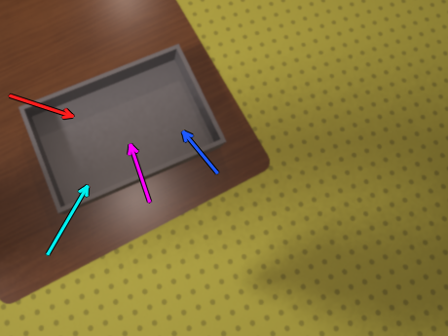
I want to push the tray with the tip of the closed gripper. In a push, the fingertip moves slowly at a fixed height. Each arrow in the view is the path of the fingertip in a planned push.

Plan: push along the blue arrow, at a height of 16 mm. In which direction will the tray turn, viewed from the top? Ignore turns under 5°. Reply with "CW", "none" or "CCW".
CCW
